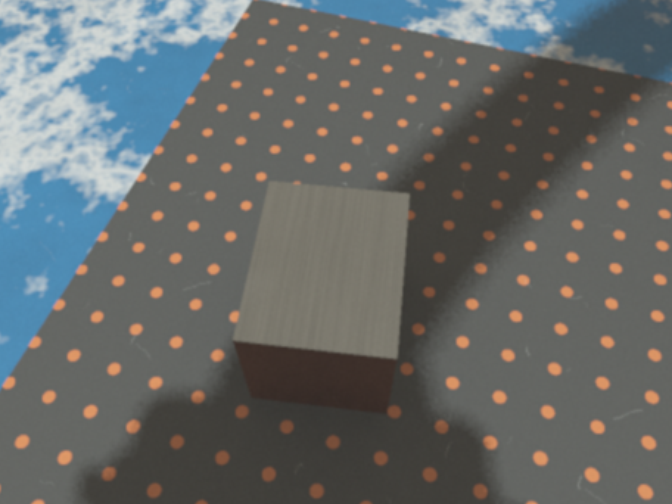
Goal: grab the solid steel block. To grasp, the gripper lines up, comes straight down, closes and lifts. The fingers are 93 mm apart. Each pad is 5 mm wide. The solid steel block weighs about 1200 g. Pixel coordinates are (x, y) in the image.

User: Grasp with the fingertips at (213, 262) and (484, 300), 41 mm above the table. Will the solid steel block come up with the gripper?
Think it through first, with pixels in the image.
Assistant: Way in: clear.
The fingers overlap it by 9 mm from their tips.
Width at the pads: 50 mm
Once gripped, the pads press on it head-on.
Weight: about 1200 g
Center of mass: (328, 298), 2 mm horizontally from the middle of where it's gripped
The pads can hold that.
Answer: Yes
